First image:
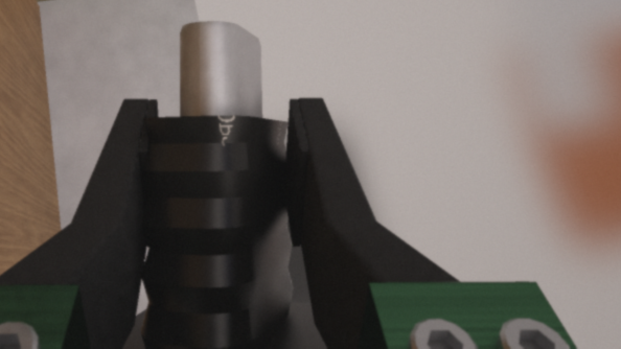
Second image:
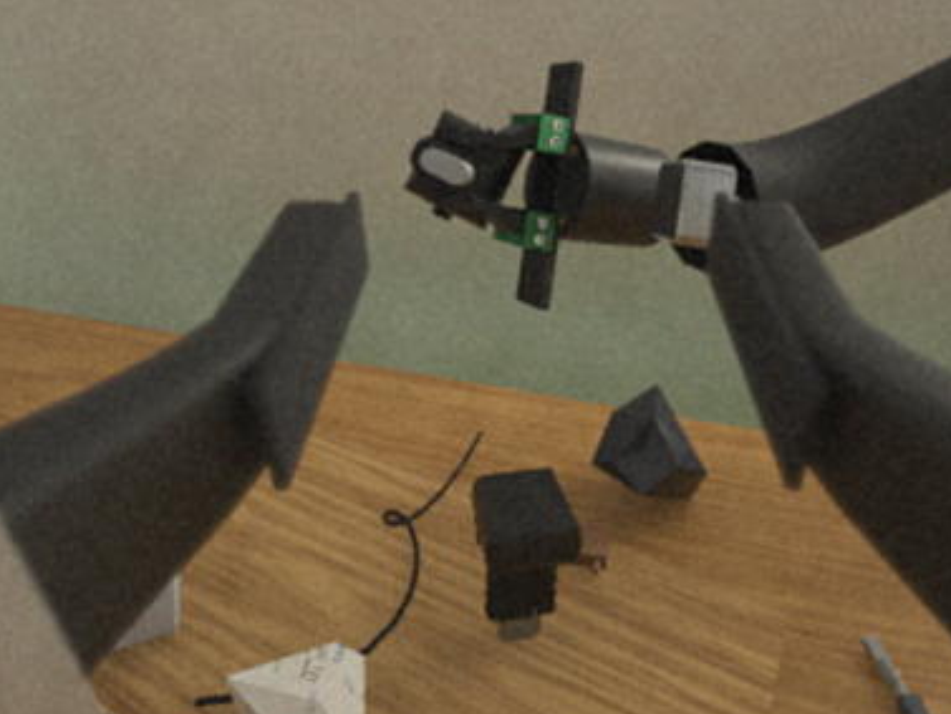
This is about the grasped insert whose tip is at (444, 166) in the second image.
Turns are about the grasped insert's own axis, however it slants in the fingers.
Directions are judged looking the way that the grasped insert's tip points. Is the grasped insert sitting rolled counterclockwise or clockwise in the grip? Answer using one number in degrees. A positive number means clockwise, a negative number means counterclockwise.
-19
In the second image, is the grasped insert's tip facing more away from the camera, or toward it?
Toward
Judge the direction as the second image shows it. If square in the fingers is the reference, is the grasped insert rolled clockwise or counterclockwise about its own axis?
Clockwise
